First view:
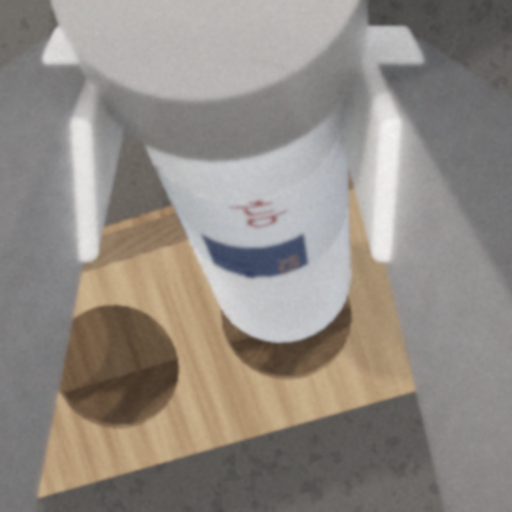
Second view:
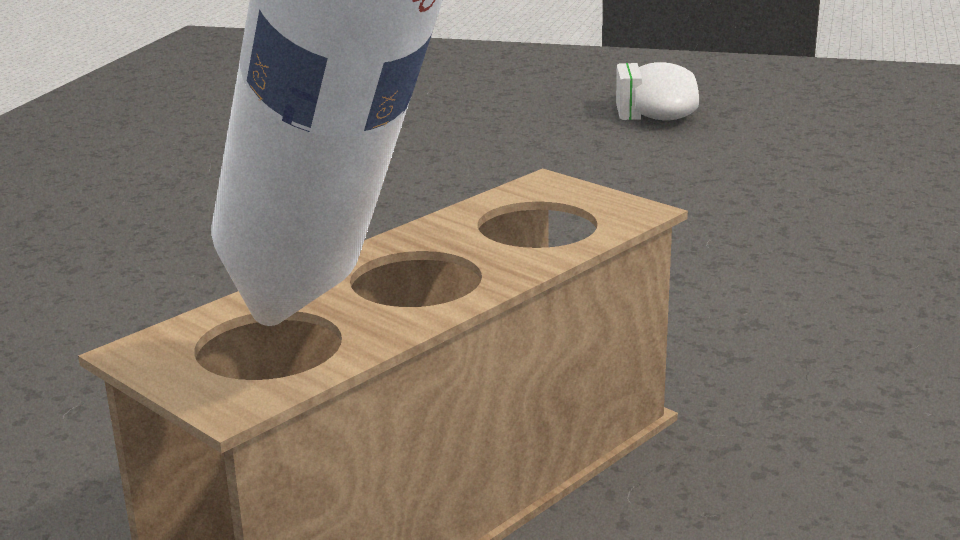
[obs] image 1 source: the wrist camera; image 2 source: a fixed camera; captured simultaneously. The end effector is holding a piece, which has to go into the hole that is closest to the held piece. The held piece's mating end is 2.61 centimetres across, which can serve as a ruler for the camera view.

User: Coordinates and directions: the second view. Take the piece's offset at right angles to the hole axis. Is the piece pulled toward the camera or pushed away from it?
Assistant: pulled
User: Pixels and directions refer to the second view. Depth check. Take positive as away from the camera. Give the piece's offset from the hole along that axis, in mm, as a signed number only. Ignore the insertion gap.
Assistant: -5.1
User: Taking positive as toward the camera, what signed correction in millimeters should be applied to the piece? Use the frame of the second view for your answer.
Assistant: -5.1 mm
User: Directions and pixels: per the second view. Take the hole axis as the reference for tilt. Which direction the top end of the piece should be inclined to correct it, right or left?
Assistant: It should be inclined to the left.
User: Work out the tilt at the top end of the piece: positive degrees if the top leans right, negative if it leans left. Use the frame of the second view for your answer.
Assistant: +11°
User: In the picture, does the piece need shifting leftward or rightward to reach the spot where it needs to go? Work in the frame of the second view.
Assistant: It needs shifting leftward.
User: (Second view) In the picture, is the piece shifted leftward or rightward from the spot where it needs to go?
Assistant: It's shifted rightward.
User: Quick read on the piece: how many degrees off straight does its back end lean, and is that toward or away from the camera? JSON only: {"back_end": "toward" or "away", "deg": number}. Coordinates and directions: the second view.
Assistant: {"back_end": "toward", "deg": 30}
